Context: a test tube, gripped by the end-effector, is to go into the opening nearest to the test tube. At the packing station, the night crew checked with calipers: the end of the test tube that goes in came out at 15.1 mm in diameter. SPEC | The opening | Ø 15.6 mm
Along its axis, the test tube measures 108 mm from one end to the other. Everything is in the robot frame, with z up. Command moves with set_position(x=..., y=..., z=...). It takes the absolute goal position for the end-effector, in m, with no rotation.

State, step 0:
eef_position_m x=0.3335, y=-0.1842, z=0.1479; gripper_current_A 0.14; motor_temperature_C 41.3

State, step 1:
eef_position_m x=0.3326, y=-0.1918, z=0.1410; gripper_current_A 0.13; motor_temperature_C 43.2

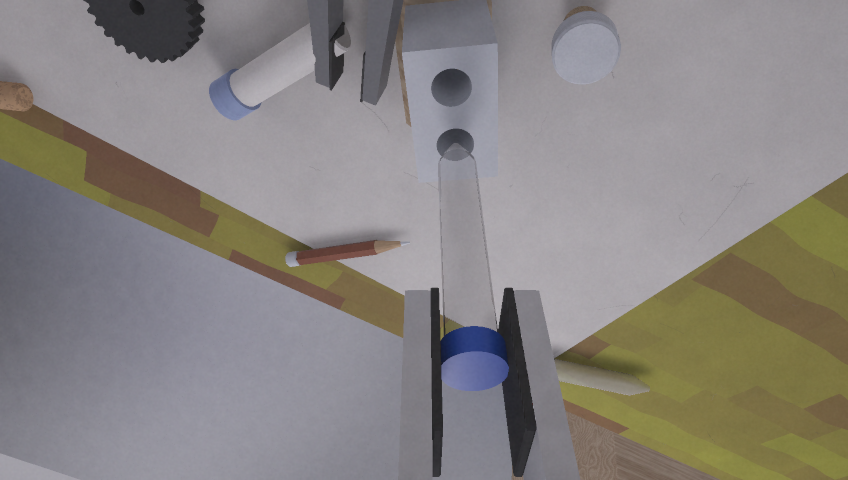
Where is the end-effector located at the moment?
x=0.3326, y=-0.1918, z=0.1410

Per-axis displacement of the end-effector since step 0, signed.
x=-0.0009, y=-0.0076, z=-0.0069

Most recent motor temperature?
43.2 C
